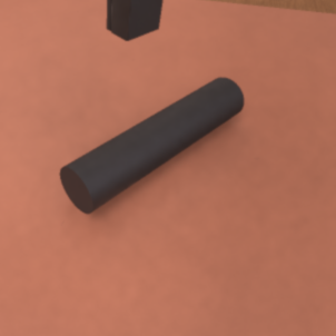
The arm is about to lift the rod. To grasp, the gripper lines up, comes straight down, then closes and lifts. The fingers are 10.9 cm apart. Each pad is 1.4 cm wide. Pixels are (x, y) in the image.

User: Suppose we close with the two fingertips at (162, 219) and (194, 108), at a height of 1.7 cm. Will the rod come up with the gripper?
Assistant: No.
